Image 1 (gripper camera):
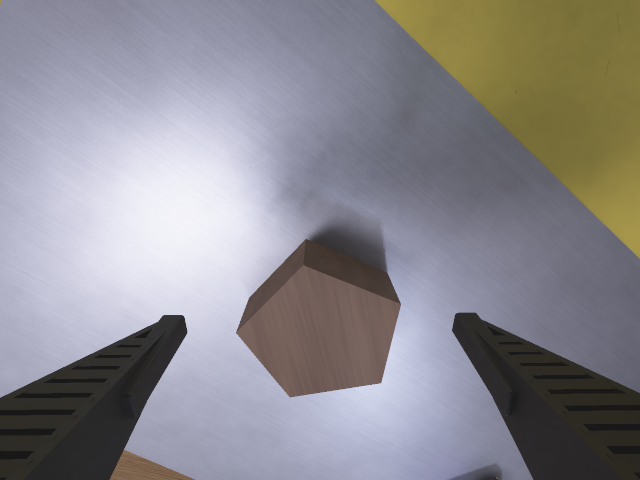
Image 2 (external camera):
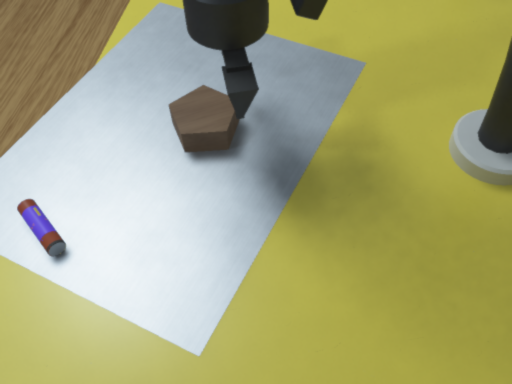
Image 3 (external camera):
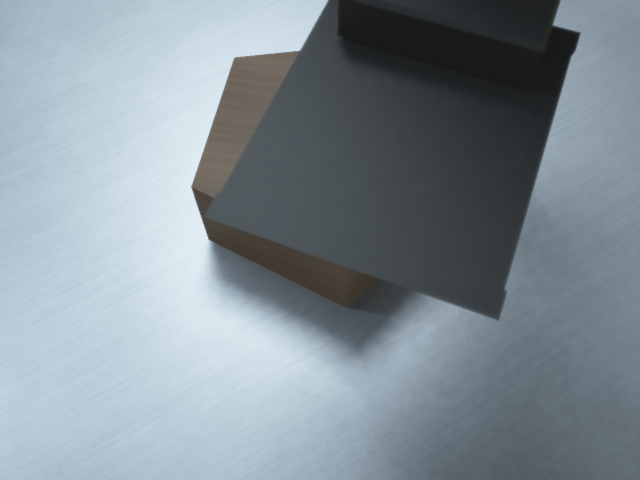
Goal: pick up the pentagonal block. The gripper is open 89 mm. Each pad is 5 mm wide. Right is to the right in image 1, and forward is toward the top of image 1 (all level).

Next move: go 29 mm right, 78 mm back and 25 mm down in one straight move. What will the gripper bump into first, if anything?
Nothing
